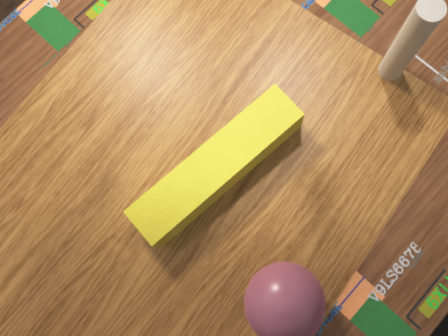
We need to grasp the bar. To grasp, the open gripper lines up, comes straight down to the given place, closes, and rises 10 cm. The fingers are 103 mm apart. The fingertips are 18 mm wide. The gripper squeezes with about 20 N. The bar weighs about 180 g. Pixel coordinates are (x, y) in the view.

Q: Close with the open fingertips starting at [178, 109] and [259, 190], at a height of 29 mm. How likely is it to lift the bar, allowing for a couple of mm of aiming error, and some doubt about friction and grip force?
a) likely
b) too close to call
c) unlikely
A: b
